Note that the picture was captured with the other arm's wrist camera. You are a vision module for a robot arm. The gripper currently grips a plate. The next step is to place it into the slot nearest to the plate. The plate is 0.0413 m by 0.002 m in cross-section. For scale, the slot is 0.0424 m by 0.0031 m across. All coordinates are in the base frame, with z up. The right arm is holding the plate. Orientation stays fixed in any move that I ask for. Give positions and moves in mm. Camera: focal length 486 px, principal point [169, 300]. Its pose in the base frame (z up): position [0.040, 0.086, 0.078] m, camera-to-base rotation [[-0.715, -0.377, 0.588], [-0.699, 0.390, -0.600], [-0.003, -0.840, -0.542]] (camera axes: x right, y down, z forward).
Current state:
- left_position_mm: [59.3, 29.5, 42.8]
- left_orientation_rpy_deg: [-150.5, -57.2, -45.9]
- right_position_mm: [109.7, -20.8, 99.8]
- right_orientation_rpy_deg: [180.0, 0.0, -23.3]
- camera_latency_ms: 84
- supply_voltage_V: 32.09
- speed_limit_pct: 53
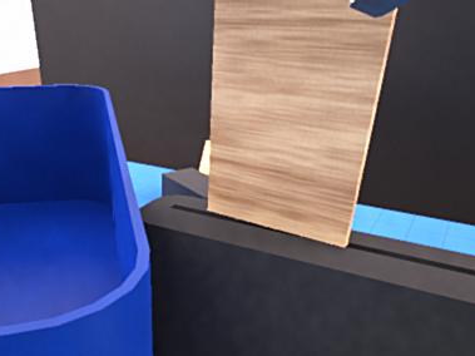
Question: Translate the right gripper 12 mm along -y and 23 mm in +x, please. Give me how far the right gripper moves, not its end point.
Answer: [23.0, -12.0, 0.0]
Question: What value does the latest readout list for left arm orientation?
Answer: [-150.5, -57.2, -45.9]
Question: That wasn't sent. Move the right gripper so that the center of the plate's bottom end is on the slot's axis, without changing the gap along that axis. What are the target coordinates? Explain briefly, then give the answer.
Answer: Now at [109.7, -20.8, 99.8]
Move by [10.3, 2.9, 0.0]
x: 109.7 + 10.3 = 120.0
y: -20.8 + 2.9 = -17.9
z: 99.8 + 0.0 = 99.8
Answer: [120.0, -17.9, 99.8]
